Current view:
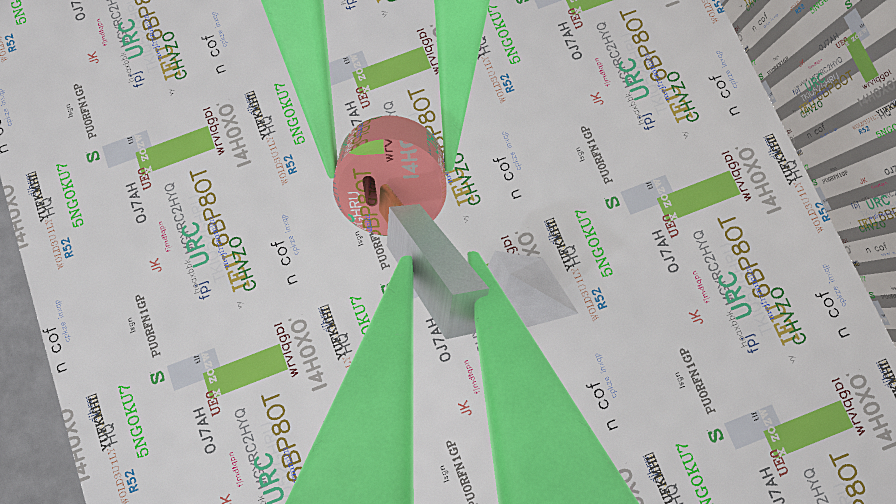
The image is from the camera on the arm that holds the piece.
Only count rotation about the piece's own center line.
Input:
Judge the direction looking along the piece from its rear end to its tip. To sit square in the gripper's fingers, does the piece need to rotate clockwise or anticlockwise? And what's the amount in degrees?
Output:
10 degrees anticlockwise
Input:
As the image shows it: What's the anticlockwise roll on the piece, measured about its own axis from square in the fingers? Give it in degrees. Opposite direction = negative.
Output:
-10
